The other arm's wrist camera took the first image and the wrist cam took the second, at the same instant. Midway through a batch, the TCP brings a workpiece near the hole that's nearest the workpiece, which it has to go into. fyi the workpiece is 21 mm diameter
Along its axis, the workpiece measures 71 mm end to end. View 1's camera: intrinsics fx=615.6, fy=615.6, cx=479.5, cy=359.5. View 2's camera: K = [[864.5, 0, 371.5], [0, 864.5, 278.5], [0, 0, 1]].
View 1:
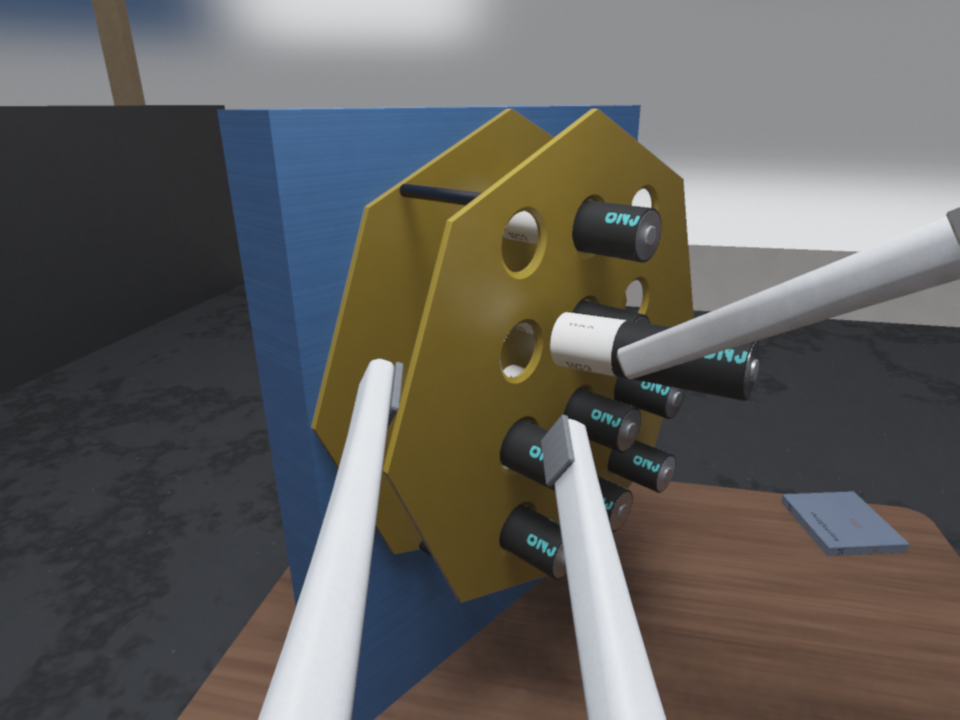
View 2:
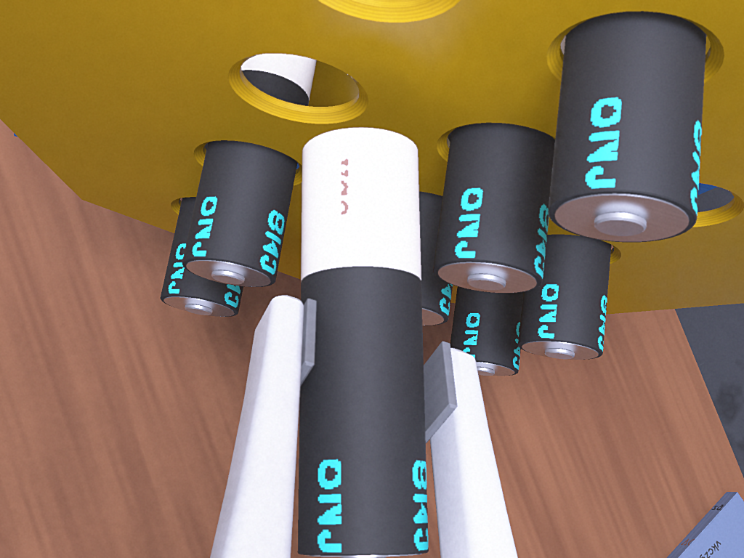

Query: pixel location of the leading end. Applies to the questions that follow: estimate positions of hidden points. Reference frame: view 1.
(562, 339)
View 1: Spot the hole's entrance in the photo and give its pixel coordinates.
(522, 351)
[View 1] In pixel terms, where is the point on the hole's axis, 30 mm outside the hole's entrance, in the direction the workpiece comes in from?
(586, 372)
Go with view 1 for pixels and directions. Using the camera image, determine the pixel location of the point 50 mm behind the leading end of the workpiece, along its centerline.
(690, 360)
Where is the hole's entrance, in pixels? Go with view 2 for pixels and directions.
(298, 91)
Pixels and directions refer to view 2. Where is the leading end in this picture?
(360, 151)
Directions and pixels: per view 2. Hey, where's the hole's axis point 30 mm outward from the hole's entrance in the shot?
(269, 243)
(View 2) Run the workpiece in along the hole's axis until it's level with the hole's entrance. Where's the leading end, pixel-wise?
(368, 101)
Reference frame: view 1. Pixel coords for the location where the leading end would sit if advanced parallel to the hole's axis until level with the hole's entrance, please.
(542, 333)
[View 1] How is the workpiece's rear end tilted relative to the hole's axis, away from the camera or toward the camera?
Away
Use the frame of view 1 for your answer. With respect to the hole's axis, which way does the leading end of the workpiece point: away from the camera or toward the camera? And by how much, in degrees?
Toward, 6°
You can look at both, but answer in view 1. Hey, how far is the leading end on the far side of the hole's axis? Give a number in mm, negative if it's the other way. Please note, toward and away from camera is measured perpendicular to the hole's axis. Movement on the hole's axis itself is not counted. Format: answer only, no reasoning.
+9.3
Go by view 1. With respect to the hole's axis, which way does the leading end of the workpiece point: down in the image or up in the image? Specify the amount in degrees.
Down, 7°
